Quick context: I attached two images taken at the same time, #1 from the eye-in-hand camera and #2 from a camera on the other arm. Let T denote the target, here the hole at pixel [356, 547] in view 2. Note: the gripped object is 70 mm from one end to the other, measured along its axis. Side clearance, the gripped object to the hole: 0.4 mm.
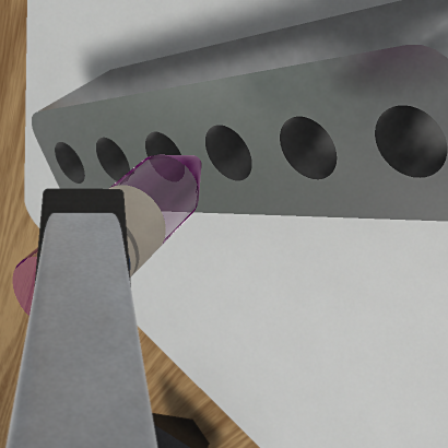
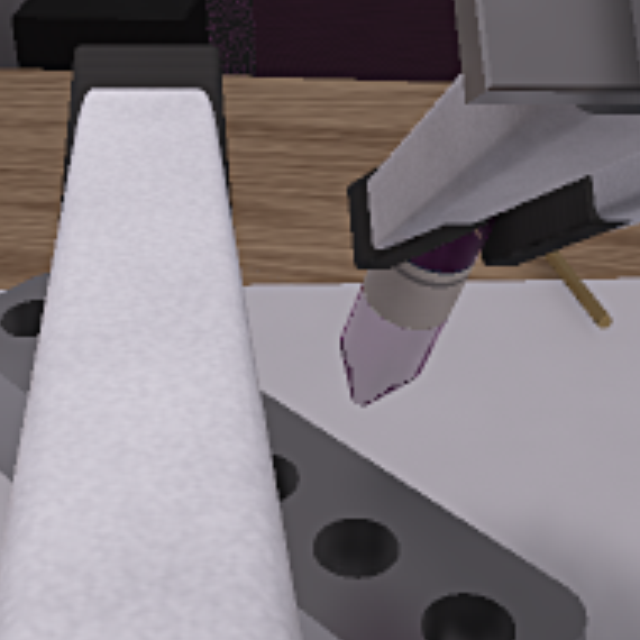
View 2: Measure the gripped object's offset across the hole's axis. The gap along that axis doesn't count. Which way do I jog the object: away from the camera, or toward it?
toward
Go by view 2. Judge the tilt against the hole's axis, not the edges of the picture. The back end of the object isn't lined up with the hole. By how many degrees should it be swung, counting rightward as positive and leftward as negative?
-16°
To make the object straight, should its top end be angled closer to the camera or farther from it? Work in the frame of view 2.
It should be angled farther from the camera.
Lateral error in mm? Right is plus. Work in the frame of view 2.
1.9 mm
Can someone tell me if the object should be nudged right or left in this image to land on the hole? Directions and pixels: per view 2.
It should be nudged left.
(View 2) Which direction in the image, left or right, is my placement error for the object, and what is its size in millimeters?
Right, 1.9 mm
